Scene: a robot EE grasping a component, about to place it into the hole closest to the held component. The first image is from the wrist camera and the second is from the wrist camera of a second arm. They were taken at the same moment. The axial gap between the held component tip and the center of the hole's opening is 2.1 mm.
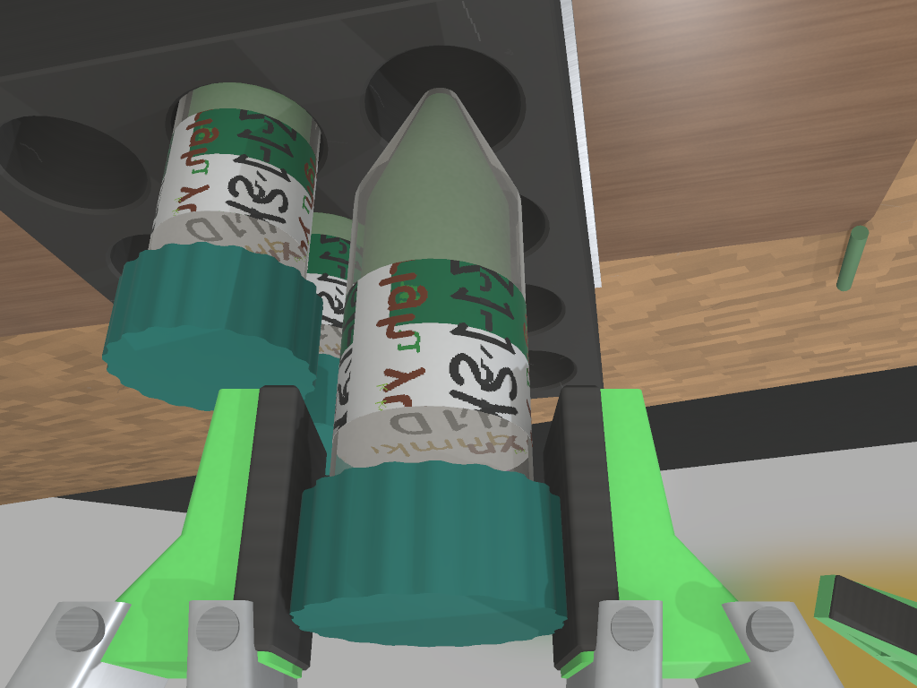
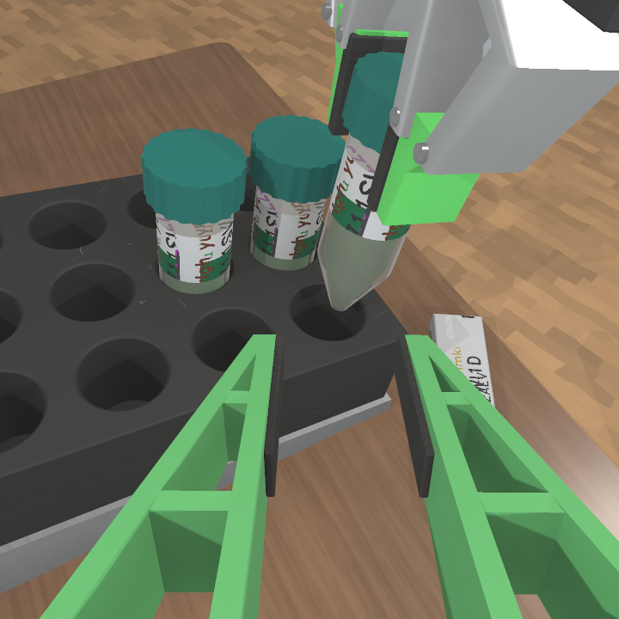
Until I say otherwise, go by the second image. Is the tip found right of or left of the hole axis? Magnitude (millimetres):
3.6 mm right

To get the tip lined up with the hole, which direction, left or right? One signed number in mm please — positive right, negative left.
-3.6

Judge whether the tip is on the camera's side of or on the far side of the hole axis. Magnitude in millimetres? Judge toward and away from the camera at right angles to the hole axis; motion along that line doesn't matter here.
2.4 mm to the far side

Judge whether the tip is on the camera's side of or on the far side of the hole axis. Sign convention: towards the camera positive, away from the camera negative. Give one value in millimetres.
-2.4

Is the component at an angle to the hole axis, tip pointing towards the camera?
Yes

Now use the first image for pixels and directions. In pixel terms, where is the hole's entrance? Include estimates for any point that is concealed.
(442, 111)

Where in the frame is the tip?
(440, 102)

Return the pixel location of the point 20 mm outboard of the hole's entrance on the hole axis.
(441, 198)

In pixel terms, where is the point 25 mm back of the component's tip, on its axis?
(437, 211)

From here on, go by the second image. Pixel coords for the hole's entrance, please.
(327, 309)

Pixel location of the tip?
(339, 304)

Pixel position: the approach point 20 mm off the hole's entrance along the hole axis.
(337, 272)

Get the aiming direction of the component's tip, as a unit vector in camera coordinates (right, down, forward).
[-0.20, 0.67, 0.72]

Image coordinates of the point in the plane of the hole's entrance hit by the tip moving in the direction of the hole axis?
(338, 308)

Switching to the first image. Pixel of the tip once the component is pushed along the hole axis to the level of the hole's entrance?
(440, 93)
